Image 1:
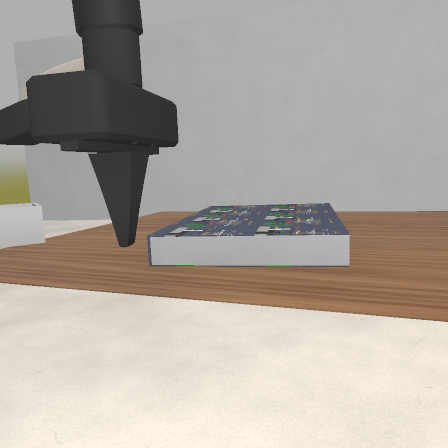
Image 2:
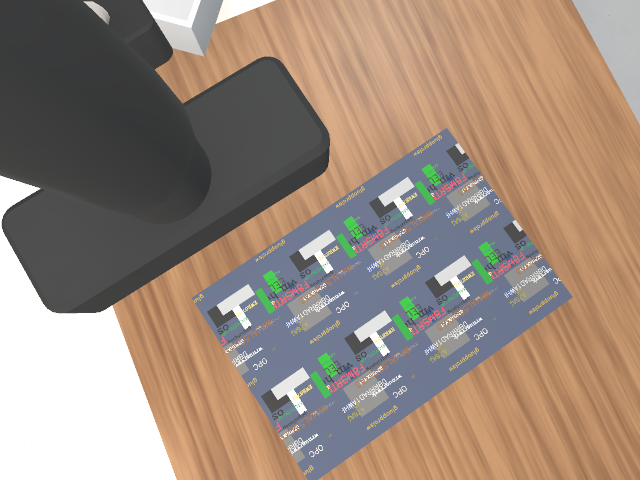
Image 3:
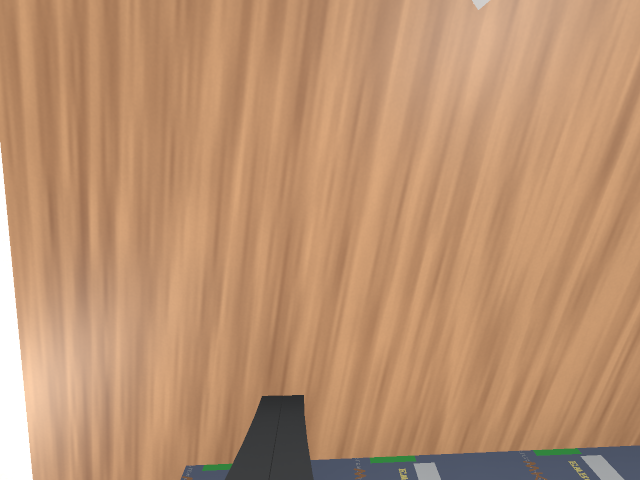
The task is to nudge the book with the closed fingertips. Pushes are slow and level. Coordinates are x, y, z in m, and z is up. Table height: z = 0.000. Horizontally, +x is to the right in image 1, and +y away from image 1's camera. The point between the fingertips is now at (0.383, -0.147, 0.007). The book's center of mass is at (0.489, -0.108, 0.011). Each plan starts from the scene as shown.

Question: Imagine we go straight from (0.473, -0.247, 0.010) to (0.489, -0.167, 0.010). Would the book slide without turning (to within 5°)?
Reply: Yes.

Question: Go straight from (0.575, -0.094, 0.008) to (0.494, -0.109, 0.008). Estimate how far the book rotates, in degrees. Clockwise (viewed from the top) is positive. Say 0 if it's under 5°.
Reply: 0

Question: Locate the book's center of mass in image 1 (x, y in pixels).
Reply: (259, 227)
